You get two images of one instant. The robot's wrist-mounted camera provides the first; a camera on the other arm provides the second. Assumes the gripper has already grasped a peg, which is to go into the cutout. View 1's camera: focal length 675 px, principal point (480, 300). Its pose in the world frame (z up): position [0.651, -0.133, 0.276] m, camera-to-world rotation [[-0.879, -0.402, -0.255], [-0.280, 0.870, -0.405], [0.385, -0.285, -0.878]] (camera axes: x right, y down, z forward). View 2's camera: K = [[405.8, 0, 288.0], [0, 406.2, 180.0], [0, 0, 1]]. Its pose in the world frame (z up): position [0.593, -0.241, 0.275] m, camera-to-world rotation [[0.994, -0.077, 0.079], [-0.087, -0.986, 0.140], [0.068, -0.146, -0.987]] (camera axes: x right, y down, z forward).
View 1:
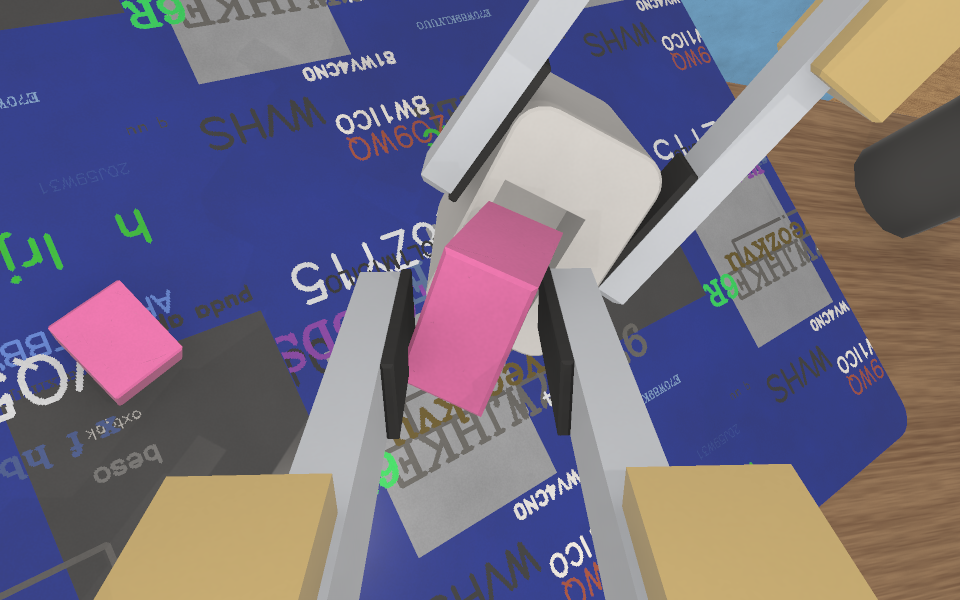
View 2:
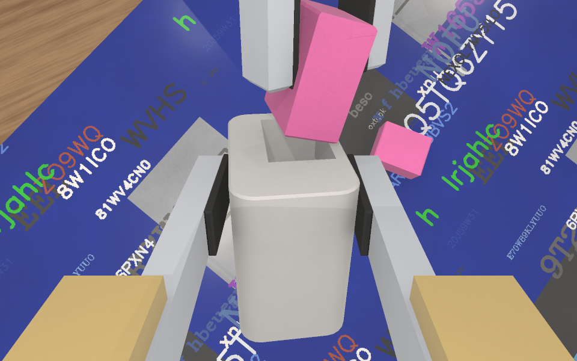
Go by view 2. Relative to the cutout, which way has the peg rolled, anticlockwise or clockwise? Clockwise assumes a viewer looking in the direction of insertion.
Anticlockwise

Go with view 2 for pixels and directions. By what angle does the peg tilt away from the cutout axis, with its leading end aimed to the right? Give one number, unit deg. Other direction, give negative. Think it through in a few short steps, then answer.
Leading end at (297, 122)
30 mm back along its center line: (325, 31)
If it were straight, that would be at (300, 28)
The difference has a component of 25.5 px to the right
At about 3.34 px/mm, that's 25.5 / 3.34 = 7.6 mm
Its tail end leans asin(7.6 / 30) = 15° that way, so its leading end points to the left
=> -15

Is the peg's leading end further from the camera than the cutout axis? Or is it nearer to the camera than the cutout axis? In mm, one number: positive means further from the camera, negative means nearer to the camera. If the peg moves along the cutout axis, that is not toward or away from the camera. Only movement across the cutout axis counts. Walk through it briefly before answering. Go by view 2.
View 2: leading end at (297, 122), cutout at (295, 137)
View 1: leading end at (503, 272), cutout at (511, 258)
Let g be the gap along the axis, d the offset away from view 2's camera, and s the offset to the right in view 2
s ≈ 0.8 mm
In view 2 it looks 5.2 mm out along the axis: 0.9 g + 0.43 d = 5.2
In view 1 it looks -2.3 mm across the axis (right is positive): -0.68 d - 0.73 s = -2.3
Solving: g = 4.6 mm, d = 2.5 mm
=> +2.5

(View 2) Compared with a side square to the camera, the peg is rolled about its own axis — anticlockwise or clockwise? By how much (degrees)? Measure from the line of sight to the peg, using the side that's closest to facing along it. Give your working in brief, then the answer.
Across its leading end, its midline runs from (275, 118) to (319, 125)
Square to the camera, that would run from (274, 115) to (320, 129)
So it's rolled about 22° anticlockwise
=> 22° anticlockwise

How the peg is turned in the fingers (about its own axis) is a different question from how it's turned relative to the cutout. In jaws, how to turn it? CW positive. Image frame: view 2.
-21°

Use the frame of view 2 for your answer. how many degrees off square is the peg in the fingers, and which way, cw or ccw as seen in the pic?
21° cw

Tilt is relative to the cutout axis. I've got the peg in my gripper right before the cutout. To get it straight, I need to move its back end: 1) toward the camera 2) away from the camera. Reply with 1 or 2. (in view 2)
1

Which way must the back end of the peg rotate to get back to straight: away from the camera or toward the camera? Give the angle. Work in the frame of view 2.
Toward the camera, 4°

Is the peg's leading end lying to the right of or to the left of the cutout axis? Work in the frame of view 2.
Right

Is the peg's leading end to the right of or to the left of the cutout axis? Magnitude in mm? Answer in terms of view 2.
0.8 mm right
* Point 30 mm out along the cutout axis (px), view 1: (518, 321)
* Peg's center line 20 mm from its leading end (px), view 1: (483, 304)
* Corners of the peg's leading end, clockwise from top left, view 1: (491, 204), (558, 233), (513, 335), (451, 308)
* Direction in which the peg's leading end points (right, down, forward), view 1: [0.24, -0.36, 0.90]
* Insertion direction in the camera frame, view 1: [0.00, -0.47, 0.88]
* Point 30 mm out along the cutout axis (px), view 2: (296, 46)
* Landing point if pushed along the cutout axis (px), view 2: (297, 134)
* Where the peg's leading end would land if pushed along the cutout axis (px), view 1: (502, 264)

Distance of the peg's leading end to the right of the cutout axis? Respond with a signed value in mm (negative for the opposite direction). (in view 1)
-2.3

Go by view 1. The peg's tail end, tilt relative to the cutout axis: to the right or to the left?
Left

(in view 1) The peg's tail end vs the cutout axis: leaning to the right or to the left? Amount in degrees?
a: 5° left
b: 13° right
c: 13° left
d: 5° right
c
